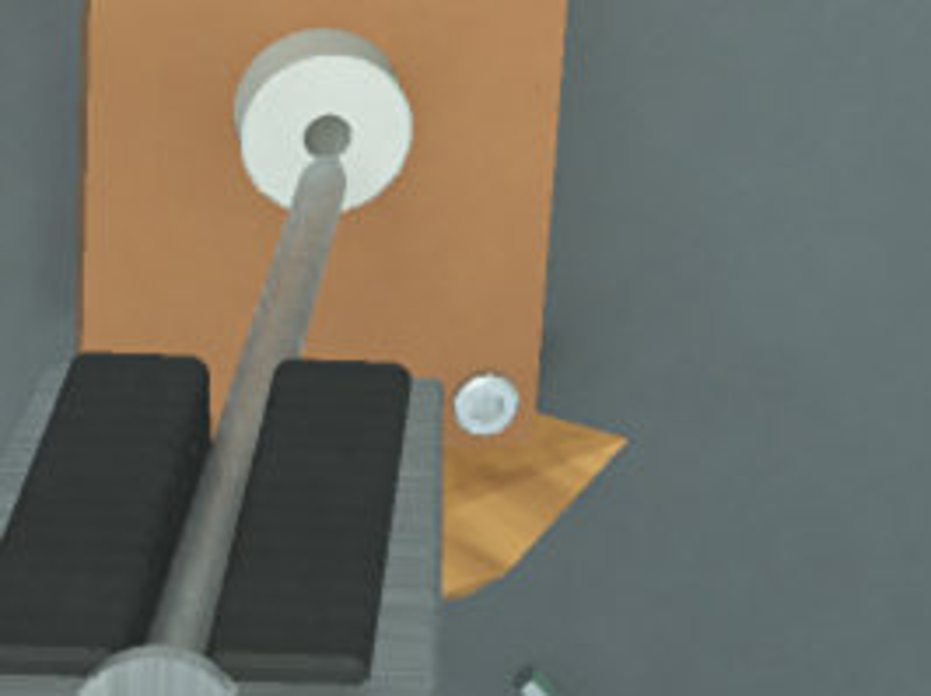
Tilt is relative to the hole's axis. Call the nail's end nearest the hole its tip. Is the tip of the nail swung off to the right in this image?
Yes.
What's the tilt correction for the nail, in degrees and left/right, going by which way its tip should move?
14° left
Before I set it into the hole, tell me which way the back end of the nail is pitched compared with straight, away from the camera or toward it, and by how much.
Toward the camera by 4°
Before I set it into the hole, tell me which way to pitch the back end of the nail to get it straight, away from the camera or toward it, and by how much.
Away from the camera by 4°
